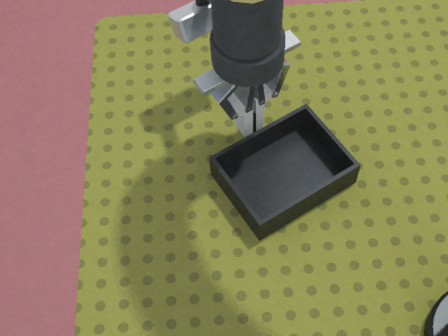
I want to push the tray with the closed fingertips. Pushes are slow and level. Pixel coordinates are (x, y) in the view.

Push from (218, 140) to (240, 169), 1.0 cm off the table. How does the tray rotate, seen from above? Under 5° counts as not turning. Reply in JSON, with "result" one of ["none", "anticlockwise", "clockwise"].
{"result": "anticlockwise"}
